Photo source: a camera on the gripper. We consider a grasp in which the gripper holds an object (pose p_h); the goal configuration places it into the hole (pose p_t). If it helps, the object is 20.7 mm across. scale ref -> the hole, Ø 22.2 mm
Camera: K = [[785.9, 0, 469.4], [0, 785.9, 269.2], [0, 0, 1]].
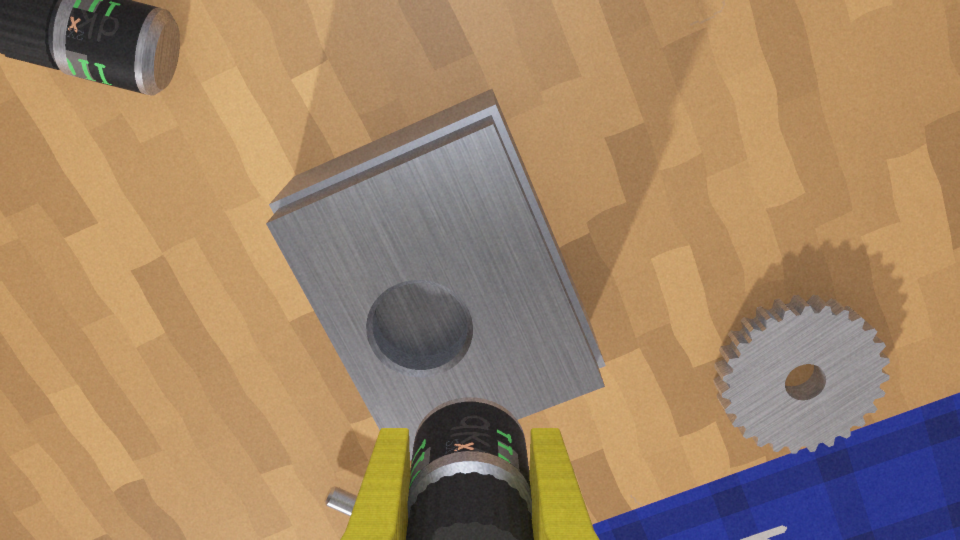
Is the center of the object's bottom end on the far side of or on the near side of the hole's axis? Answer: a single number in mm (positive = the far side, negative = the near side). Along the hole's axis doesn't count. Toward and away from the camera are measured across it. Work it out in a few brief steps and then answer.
Leading end at [469, 440], hole at [419, 329]
Gap along the axis ≈ 38.3 mm
Pushed straight in, it lands at [469, 349]
Its miss has a component of 16.8 px to the far side
Scale that way ≈ 3.9 px/mm
Offset = 16.8 / 3.9 = 4.3 mm
So: +4.3
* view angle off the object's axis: 33°
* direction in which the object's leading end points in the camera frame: [0.00, -0.35, 0.94]
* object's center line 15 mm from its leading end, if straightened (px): [469, 489]
